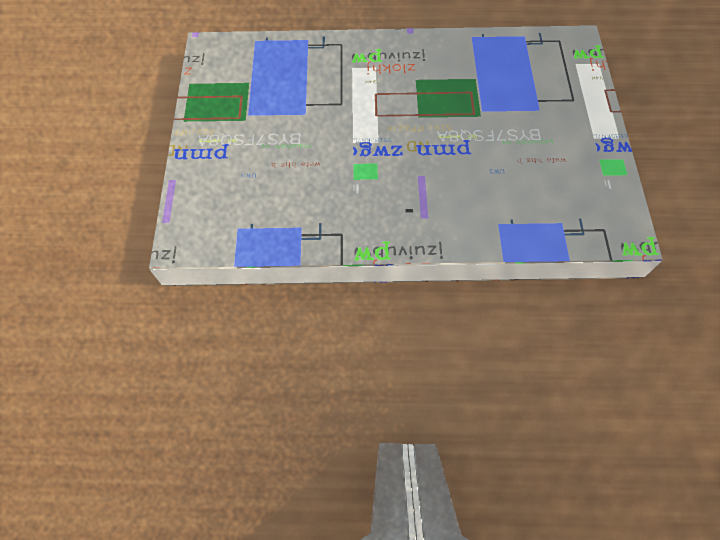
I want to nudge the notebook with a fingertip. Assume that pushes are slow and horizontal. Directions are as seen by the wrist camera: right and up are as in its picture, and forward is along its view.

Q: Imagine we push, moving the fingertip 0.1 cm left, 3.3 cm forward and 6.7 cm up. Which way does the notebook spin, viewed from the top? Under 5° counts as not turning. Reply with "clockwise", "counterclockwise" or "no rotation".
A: no rotation
